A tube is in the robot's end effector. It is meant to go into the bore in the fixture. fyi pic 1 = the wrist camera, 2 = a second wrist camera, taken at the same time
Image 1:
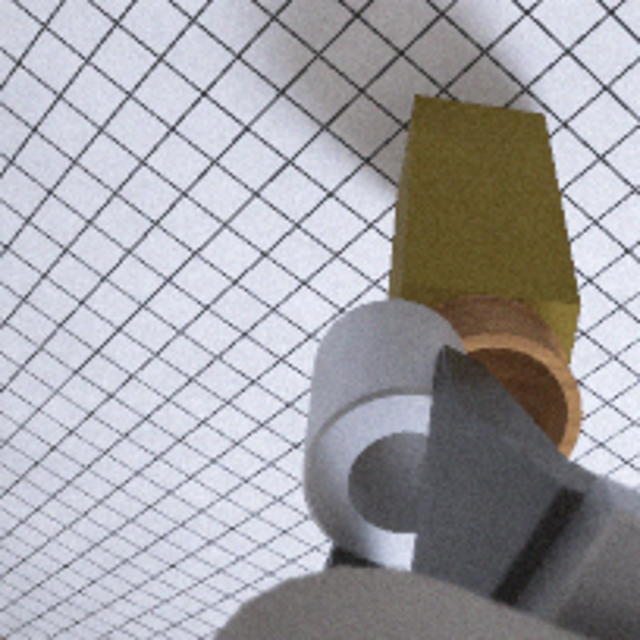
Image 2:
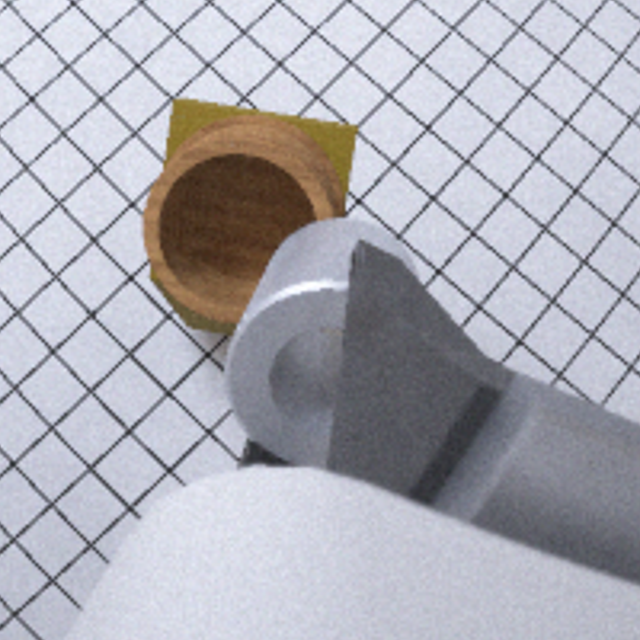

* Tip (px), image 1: [390, 373]
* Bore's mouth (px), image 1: [491, 420]
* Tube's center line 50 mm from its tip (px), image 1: [403, 462]
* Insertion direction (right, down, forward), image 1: [-0.03, -0.03, 1.00]
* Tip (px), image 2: [341, 294]
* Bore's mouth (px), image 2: [237, 233]
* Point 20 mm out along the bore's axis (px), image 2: [226, 253]
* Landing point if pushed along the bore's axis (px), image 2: [341, 290]
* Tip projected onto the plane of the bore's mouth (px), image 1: [390, 369]

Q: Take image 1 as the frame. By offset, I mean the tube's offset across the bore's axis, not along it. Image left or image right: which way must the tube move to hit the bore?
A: Image right

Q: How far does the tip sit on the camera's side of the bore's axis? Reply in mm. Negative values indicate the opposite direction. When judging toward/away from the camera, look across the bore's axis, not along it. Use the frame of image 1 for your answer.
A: 18.6

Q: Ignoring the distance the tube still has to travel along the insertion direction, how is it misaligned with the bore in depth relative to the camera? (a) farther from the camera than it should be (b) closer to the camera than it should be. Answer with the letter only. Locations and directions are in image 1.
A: b

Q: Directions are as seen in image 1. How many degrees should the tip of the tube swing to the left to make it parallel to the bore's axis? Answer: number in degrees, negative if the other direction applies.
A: -1.4

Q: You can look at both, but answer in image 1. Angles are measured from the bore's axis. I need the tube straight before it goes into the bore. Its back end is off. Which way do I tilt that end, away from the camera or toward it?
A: Toward the camera.

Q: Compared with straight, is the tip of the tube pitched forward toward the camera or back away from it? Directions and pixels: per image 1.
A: The tip is pitched forward toward the camera.

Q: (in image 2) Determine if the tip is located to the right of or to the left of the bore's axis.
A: Right

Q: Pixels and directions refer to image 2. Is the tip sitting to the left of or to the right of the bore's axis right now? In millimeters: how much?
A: Right, 27.3 mm
